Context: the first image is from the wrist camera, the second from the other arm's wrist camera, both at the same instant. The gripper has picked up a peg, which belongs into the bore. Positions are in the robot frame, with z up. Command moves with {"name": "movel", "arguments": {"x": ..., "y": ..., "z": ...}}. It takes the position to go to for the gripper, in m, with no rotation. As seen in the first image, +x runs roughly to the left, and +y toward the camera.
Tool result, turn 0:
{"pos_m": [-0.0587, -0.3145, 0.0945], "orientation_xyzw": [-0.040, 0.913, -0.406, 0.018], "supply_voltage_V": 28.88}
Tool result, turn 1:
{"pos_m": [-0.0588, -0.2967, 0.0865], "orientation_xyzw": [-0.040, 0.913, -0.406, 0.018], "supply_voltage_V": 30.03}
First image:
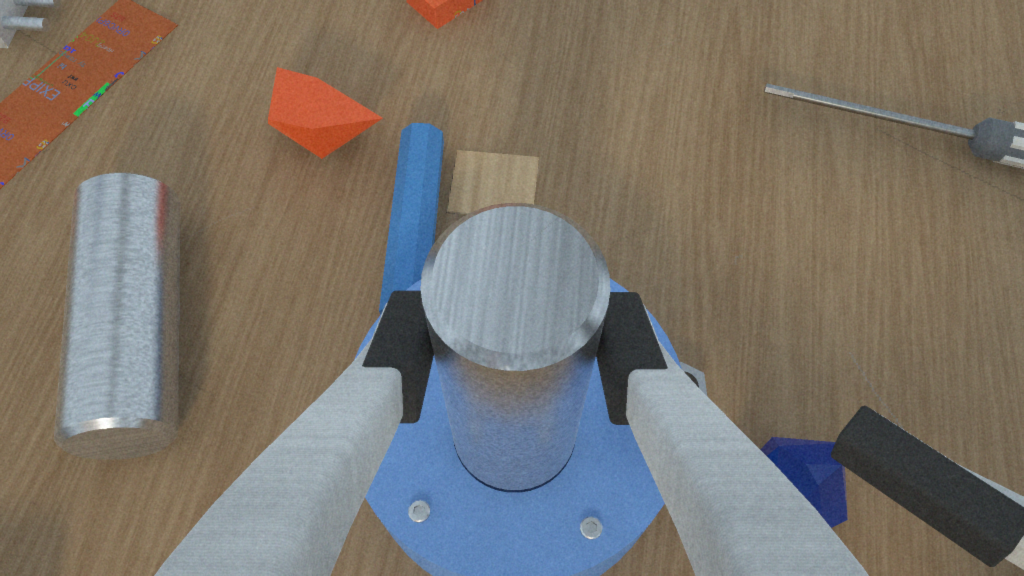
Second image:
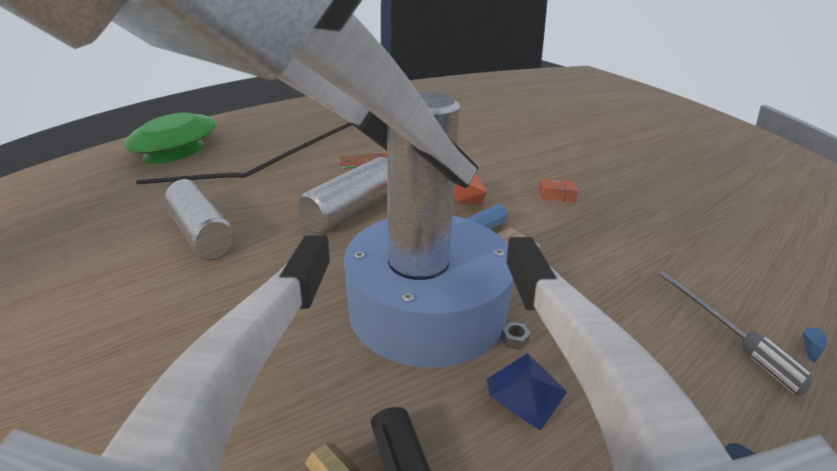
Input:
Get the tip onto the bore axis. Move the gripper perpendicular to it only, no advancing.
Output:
{"name": "movel", "arguments": {"x": -0.0588, "y": -0.2967, "z": 0.0865}}
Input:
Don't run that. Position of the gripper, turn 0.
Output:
[-0.0587, -0.3145, 0.0945]
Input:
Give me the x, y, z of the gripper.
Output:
[-0.0588, -0.2967, 0.0865]
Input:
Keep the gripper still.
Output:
{"name": "movel", "arguments": {"x": -0.0588, "y": -0.2967, "z": 0.0865}}
